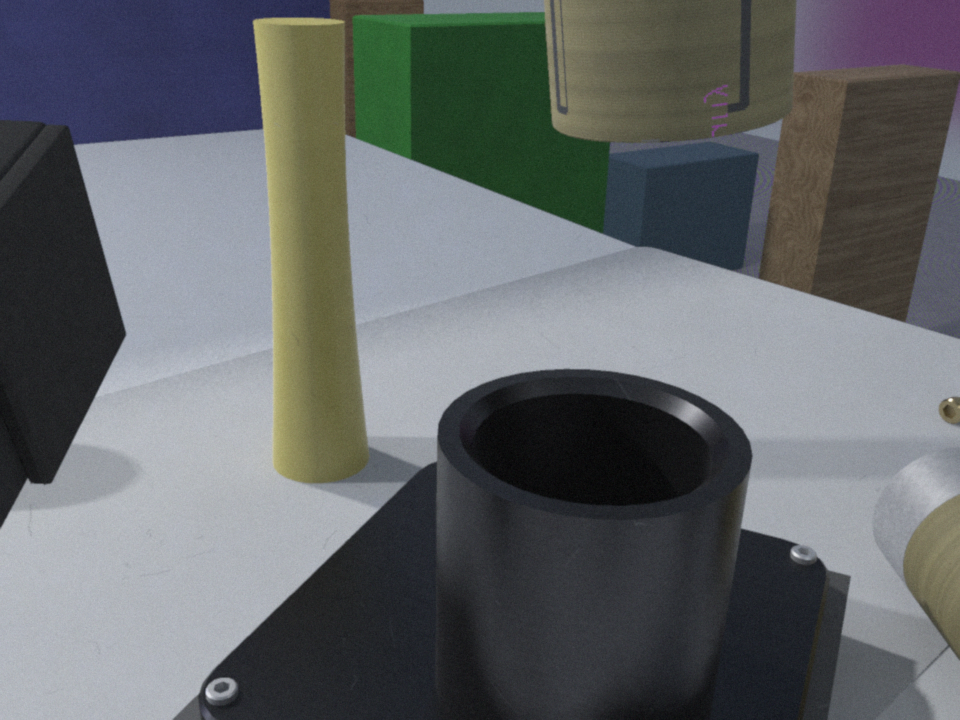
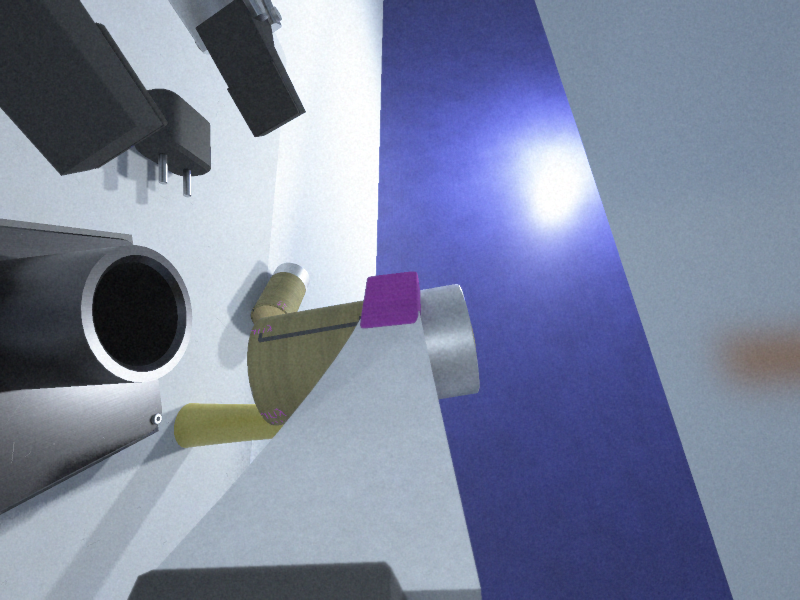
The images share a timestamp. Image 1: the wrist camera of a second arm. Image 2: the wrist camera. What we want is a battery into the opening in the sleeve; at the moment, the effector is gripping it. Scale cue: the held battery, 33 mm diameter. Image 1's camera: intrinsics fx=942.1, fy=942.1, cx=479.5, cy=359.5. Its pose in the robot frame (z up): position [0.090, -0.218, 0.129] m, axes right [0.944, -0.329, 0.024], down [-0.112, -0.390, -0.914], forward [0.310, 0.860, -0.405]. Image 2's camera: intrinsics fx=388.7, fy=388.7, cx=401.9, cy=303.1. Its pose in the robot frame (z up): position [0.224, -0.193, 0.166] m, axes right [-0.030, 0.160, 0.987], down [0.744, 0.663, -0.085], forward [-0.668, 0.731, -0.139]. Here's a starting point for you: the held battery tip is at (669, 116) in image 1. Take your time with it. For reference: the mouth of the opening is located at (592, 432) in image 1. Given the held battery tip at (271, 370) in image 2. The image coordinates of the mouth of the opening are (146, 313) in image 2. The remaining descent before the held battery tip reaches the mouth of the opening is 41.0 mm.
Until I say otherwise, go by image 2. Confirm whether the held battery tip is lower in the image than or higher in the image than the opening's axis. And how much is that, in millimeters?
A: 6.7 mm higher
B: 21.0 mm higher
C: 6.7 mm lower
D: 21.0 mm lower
D
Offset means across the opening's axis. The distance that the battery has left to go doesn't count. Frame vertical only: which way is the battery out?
Toward the bottom
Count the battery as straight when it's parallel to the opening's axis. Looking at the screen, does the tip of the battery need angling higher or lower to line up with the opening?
Higher
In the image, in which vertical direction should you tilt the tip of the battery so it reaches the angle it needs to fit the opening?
Up
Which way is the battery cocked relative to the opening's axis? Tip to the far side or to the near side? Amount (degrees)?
5.3° to the near side
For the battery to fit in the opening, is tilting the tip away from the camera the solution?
Yes
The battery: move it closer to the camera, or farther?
Closer
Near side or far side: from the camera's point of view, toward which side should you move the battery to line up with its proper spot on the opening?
Near side
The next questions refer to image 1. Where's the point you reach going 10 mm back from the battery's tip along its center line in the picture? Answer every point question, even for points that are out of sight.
(668, 42)
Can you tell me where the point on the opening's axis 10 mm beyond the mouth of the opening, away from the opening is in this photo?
(597, 368)
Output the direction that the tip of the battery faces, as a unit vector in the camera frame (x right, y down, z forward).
[0.10, 0.90, 0.43]
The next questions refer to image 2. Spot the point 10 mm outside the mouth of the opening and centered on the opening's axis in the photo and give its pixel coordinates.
(174, 310)
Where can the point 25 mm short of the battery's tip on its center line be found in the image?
(350, 357)
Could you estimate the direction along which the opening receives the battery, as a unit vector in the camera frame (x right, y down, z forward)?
[-0.99, 0.08, 0.14]
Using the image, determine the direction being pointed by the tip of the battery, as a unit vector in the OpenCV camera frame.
[-0.98, 0.17, 0.04]
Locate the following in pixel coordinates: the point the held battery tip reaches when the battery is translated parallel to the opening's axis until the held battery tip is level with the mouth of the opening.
(152, 378)
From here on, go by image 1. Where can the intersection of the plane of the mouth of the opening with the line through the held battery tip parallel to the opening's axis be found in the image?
(642, 378)
